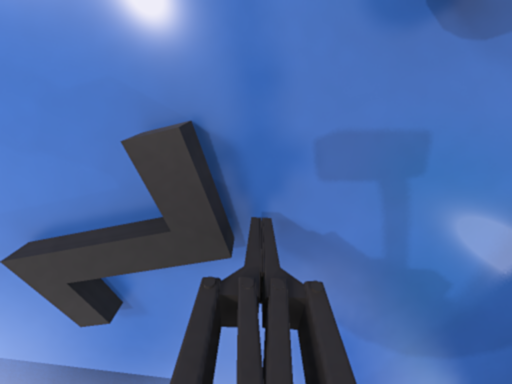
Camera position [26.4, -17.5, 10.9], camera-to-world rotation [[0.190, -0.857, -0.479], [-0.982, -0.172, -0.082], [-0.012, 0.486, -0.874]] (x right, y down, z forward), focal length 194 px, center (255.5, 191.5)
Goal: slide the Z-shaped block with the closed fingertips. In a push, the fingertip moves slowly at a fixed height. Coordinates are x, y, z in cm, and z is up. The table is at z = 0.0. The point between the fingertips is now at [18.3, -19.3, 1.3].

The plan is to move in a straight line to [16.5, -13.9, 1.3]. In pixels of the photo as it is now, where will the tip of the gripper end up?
[175, 240]

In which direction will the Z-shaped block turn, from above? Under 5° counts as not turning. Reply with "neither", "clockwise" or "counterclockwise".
neither
